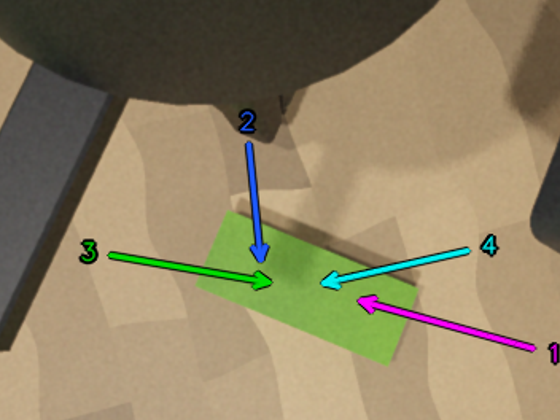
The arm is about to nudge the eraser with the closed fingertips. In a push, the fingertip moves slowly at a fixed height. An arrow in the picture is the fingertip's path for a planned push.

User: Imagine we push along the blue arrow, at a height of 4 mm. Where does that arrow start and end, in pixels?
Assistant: From (248, 144) to (260, 259)

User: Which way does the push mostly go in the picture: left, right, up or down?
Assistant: down

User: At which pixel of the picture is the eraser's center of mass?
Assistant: (306, 288)

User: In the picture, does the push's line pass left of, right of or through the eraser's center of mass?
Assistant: Left of it

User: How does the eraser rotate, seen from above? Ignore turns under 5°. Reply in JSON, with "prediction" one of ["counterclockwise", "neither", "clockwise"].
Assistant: {"prediction": "counterclockwise"}
